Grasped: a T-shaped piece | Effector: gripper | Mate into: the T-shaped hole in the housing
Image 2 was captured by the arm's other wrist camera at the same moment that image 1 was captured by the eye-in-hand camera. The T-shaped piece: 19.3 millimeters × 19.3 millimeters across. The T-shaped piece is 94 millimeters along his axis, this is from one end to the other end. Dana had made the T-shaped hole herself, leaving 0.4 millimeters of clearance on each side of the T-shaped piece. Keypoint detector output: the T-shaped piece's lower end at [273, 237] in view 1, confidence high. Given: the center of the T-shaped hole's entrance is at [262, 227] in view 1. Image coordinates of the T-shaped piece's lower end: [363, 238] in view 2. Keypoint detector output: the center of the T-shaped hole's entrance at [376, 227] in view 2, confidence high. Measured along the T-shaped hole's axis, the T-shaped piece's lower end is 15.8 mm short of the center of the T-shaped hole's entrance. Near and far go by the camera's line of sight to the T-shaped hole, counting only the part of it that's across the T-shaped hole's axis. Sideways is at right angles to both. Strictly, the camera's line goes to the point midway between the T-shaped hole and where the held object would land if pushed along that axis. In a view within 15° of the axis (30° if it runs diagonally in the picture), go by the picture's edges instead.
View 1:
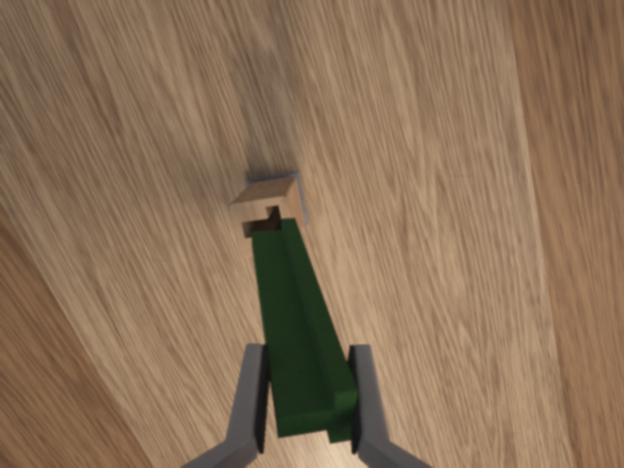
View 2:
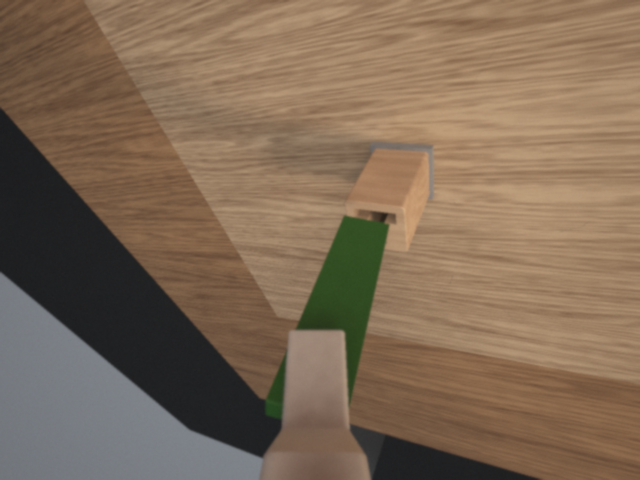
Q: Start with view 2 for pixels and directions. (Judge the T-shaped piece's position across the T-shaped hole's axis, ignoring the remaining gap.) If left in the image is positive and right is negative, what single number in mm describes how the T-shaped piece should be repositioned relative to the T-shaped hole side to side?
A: -3 mm
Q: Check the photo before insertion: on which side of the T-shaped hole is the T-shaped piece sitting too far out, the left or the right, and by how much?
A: The left, 3 mm
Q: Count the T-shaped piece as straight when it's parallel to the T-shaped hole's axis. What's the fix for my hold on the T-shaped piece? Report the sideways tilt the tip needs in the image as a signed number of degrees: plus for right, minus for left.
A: 5°
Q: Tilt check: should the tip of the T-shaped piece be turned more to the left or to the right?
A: right
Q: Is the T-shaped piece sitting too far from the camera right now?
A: No
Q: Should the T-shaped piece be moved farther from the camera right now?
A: Yes
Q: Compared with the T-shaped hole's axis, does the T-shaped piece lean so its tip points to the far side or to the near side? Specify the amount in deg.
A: far side, 18°
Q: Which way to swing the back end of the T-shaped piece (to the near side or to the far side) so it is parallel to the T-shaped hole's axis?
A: far side
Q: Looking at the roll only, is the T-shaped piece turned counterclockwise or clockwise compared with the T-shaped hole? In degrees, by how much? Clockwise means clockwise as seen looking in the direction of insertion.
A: clockwise, 12°
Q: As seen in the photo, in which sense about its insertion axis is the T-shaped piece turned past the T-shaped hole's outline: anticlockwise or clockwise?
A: clockwise
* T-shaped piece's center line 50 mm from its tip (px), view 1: [290, 309]
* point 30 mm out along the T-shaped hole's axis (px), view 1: [248, 251]
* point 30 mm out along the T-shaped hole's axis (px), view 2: [353, 274]
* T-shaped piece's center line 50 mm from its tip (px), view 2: [339, 316]
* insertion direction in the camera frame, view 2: [0.40, -0.69, 0.61]
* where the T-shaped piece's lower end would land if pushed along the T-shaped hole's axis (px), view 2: [375, 214]
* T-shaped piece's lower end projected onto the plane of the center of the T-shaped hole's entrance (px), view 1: [278, 226]
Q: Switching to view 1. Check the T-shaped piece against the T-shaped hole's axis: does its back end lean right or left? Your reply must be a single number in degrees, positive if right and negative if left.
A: 18
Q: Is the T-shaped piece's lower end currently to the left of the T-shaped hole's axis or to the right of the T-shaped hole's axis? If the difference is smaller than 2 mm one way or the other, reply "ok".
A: right
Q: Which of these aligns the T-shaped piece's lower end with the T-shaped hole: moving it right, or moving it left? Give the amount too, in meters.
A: left, 0.006 m
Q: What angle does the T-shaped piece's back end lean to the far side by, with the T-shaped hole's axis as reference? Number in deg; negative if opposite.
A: 1
